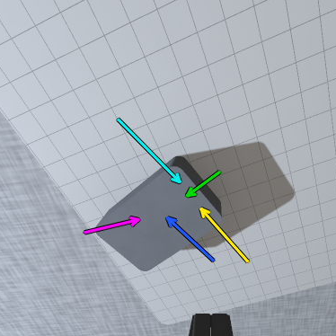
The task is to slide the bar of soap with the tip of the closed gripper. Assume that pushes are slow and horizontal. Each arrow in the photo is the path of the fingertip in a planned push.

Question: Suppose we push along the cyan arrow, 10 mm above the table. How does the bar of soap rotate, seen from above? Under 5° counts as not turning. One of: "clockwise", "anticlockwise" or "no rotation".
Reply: clockwise
